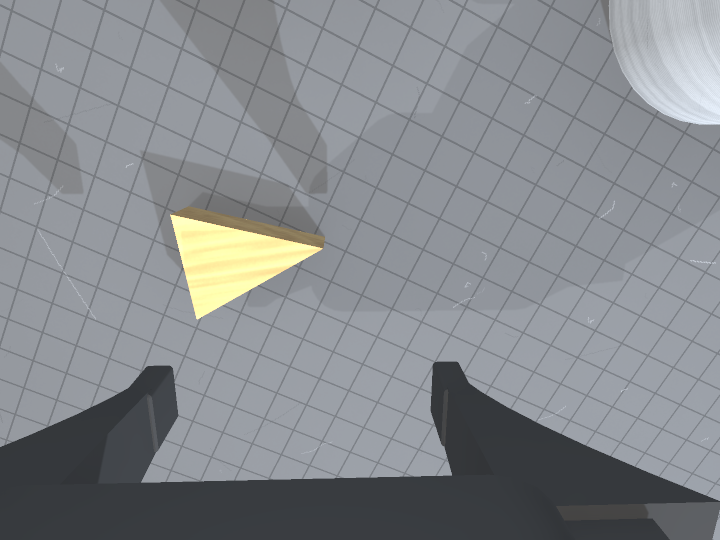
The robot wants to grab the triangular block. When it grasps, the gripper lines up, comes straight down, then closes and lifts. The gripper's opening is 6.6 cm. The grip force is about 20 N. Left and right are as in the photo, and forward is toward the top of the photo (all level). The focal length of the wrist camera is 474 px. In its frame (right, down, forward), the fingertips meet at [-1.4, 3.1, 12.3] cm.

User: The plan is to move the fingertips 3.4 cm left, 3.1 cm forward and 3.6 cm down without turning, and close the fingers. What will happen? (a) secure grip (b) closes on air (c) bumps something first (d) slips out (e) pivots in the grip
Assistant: c

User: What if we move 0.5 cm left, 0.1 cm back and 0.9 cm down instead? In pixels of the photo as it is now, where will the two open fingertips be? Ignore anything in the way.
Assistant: [168, 378] and [407, 374]

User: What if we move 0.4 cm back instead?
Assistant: [177, 404] and [430, 400]
